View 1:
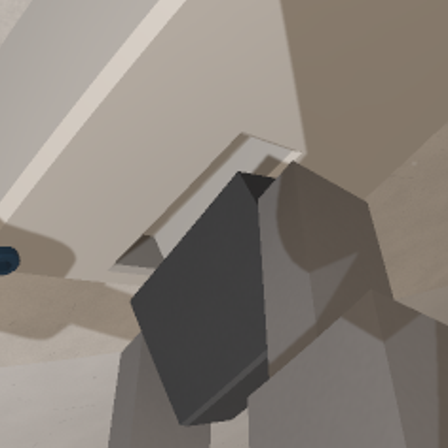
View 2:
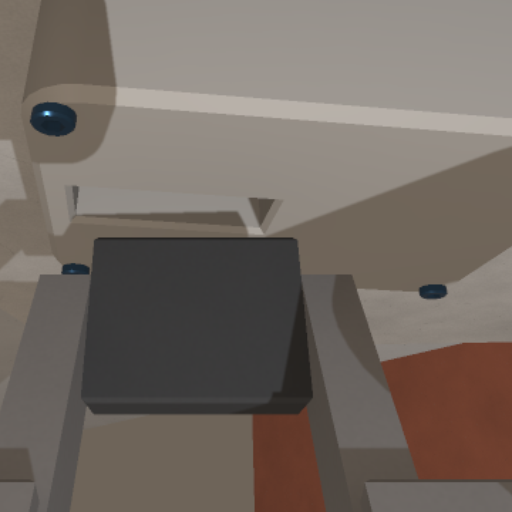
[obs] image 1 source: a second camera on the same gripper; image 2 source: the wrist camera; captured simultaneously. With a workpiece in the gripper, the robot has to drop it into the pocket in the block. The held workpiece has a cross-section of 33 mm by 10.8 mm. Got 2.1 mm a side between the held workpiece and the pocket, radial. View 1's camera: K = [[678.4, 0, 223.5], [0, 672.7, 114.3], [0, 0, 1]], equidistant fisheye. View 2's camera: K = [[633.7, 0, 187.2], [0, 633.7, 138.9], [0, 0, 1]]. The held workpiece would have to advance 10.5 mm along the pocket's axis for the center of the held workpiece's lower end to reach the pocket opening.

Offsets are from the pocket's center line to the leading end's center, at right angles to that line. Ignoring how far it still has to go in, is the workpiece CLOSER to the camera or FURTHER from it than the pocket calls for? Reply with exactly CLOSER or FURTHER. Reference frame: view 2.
CLOSER
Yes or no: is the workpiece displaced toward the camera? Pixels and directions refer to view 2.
Yes
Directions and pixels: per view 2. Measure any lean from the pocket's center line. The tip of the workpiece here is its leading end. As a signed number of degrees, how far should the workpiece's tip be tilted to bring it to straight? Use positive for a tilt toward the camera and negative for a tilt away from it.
+2°
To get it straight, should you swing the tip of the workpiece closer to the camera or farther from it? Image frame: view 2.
closer
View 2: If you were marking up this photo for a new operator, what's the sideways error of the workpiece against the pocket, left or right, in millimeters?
Right, 4 mm
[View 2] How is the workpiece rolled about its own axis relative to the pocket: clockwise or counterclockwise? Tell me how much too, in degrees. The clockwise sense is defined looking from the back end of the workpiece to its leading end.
6° counterclockwise
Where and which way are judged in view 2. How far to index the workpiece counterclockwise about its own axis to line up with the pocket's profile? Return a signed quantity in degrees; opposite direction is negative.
-6
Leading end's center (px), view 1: (203, 241)
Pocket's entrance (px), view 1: (202, 213)
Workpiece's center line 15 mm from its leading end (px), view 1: (240, 316)
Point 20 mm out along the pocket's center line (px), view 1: (247, 303)
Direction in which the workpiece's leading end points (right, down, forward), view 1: [-0.39, -0.67, 0.64]
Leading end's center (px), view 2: (195, 248)
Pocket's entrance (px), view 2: (171, 211)
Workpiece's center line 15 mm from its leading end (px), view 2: (196, 338)
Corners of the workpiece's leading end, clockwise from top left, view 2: (98, 237), (292, 237), (285, 259), (105, 259)
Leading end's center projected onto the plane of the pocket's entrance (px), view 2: (196, 193)
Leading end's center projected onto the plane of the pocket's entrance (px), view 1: (180, 193)
